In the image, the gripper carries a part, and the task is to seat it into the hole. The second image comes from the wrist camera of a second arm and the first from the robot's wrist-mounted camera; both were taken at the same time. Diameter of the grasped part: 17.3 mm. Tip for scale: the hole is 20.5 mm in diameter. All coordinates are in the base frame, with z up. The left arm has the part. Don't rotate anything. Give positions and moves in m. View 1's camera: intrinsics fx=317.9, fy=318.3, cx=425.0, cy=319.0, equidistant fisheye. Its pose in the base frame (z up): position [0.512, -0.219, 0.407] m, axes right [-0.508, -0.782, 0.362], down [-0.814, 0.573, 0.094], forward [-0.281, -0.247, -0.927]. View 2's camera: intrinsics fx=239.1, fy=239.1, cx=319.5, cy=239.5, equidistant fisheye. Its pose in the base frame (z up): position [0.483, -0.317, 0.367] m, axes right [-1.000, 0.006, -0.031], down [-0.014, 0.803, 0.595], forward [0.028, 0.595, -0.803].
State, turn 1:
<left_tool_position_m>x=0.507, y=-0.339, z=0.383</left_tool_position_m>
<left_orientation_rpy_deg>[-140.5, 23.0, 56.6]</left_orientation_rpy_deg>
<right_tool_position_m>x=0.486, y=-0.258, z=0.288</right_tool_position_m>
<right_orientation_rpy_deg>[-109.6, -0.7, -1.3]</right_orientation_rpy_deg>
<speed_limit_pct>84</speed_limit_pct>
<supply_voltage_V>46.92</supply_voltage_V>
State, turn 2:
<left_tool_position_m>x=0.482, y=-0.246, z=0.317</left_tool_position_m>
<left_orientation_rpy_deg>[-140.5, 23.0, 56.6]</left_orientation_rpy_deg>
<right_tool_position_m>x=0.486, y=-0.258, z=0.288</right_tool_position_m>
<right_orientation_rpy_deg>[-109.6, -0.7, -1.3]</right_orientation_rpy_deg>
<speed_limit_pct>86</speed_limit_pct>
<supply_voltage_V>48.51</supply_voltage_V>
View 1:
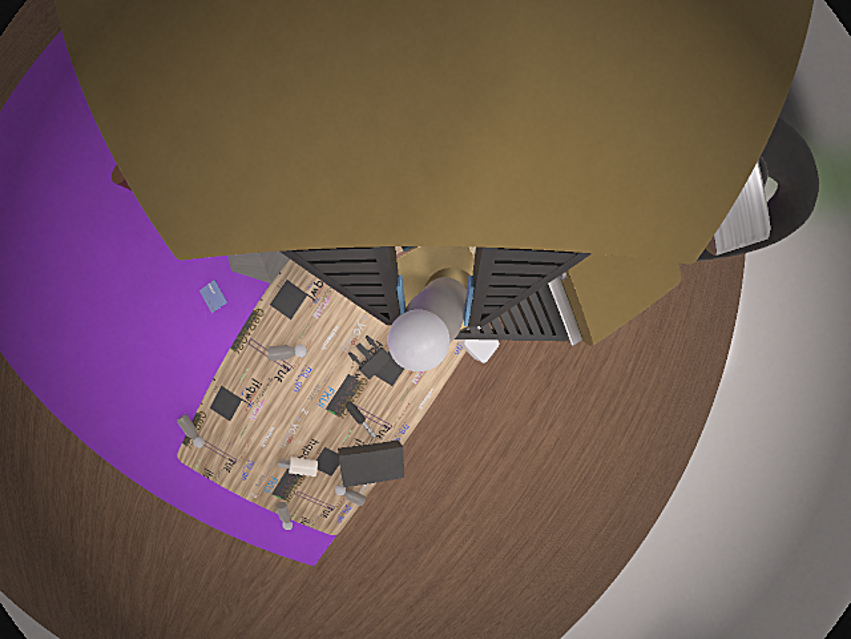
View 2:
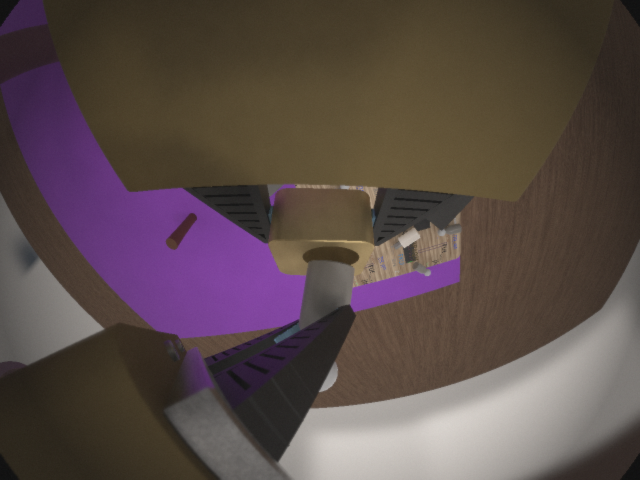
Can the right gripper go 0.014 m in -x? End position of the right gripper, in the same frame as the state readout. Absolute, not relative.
x=0.472, y=-0.258, z=0.288
